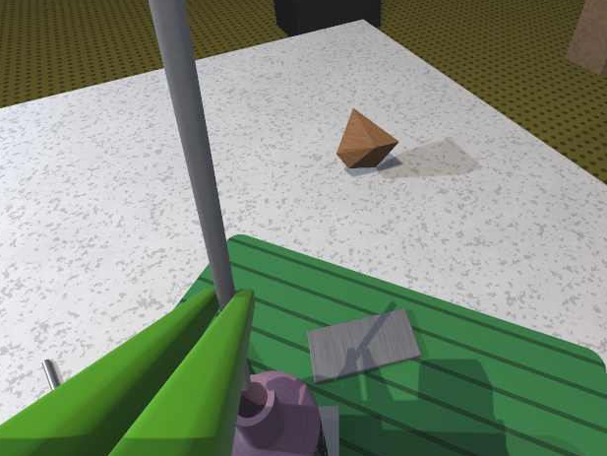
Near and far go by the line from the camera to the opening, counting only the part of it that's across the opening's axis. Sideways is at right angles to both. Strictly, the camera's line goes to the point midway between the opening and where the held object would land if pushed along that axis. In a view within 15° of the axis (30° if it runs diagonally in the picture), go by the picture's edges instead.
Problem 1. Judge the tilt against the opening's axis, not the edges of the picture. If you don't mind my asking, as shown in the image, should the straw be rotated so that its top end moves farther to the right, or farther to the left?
Its top end should move 5.6° farther to the left.

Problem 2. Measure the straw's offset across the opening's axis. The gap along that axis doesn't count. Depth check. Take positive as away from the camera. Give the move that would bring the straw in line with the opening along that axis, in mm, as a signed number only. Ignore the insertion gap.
+4.8

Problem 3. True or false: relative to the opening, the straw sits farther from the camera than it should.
False

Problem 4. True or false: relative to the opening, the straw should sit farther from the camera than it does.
True
